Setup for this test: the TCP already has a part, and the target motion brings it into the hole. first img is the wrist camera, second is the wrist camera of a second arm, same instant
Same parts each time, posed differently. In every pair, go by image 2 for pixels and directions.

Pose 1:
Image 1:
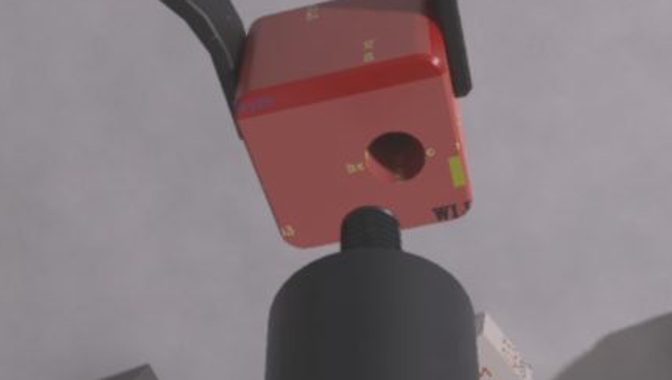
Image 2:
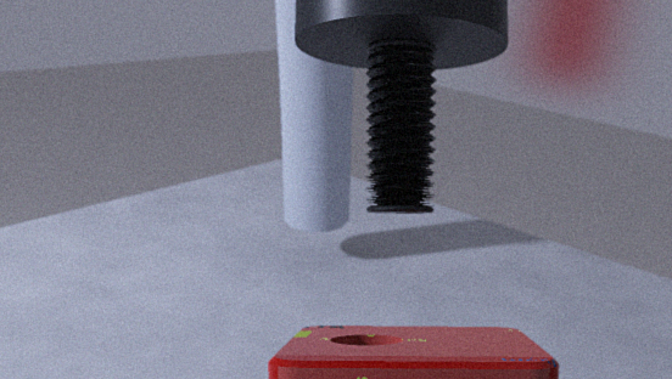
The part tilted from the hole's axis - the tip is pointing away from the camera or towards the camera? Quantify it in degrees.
0°
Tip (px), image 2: (400, 212)

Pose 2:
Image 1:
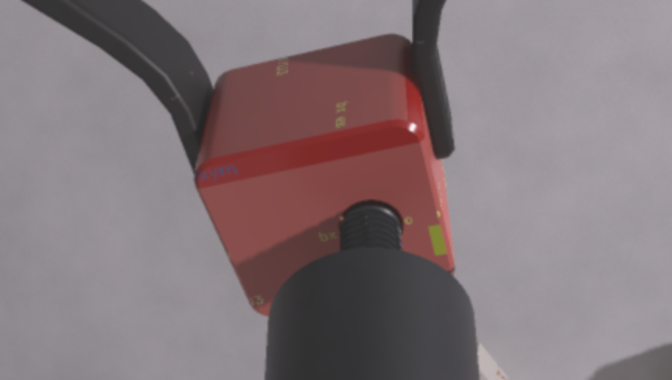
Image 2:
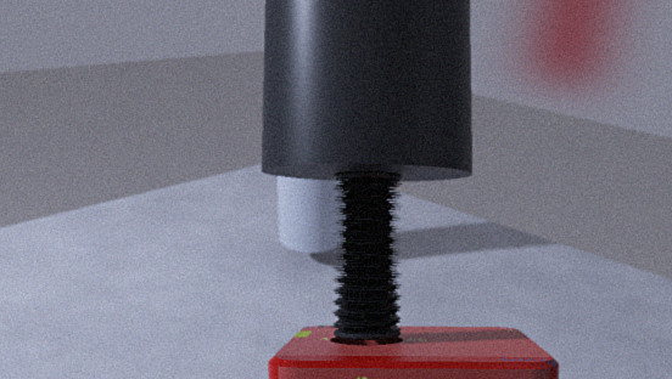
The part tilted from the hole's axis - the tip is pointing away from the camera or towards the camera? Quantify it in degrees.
0°
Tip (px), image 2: (367, 335)

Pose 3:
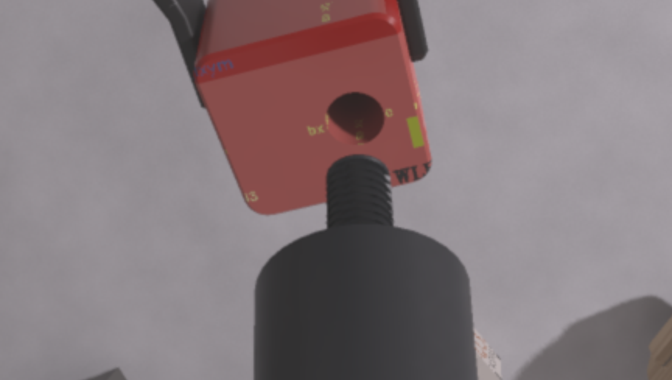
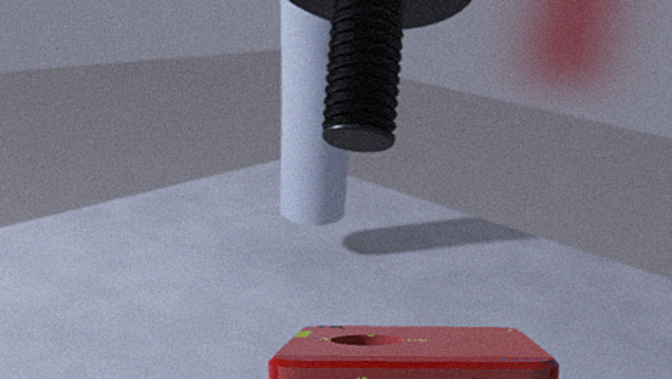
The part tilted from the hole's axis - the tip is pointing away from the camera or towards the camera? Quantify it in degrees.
11° towards
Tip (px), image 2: (358, 141)

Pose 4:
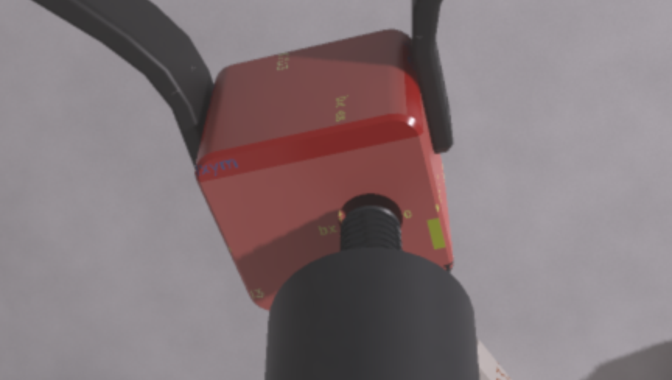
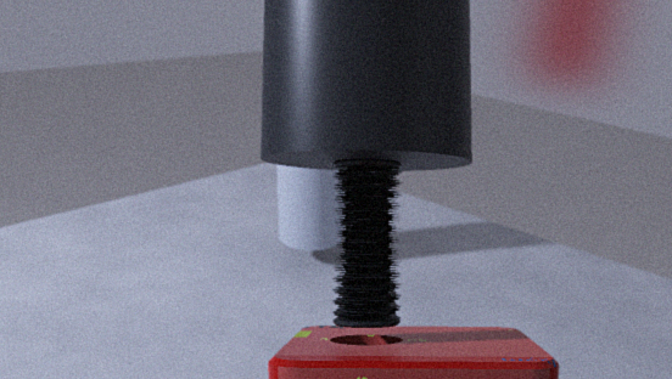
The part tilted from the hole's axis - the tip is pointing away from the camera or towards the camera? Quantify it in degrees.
0°
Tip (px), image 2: (366, 324)
